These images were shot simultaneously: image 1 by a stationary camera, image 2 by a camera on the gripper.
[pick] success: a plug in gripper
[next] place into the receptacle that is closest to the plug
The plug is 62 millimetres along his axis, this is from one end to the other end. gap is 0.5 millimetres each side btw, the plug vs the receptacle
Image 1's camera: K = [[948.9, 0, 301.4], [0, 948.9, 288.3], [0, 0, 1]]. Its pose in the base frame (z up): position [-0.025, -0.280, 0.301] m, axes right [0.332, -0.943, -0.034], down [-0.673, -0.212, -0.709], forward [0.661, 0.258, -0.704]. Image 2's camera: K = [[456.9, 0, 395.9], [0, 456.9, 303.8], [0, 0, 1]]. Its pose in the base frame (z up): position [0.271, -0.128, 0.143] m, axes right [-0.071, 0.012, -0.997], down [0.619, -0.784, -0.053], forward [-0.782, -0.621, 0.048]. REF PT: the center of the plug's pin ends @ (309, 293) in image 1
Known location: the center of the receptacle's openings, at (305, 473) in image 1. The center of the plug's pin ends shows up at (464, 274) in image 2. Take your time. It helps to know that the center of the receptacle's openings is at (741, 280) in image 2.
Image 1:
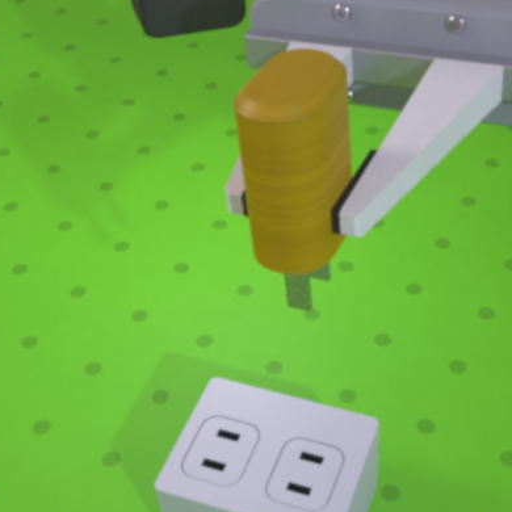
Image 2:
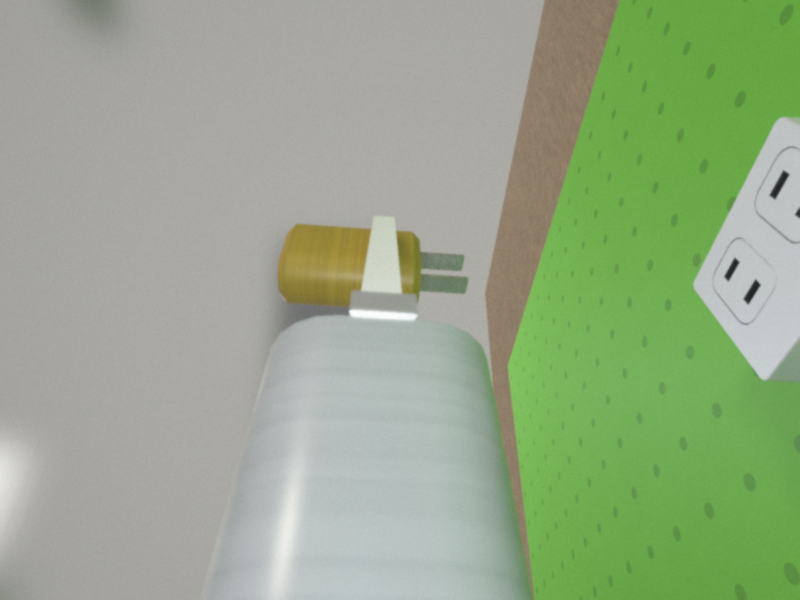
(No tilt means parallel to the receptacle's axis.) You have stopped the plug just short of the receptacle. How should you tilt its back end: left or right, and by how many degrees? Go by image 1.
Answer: Right, 2°

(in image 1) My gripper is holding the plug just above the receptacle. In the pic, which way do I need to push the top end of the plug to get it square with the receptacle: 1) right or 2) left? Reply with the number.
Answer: 1
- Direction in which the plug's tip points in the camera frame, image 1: [0.07, 0.77, 0.64]

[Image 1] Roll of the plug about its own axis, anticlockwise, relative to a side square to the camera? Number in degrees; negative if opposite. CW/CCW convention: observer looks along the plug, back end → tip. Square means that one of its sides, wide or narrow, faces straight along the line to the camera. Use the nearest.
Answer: -26
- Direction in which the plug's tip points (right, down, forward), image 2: [1.00, 0.06, 0.05]
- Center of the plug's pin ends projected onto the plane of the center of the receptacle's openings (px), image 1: (317, 486)
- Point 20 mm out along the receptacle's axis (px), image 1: (303, 436)
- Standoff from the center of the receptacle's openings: 89.2 mm
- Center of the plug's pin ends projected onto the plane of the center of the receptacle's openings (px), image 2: (728, 287)
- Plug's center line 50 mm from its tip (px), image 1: (294, 124)

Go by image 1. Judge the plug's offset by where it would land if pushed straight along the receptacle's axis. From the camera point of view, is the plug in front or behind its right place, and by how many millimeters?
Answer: In front, 5.3 mm

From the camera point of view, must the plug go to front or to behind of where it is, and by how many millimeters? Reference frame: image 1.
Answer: To behind, 5.3 mm
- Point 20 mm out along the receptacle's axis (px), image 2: (678, 277)

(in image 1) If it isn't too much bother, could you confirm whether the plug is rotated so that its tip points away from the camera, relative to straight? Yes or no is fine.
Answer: No

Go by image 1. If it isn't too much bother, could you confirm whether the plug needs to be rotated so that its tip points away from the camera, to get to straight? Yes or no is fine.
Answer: Yes

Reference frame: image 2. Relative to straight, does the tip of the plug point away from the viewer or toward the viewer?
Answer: away
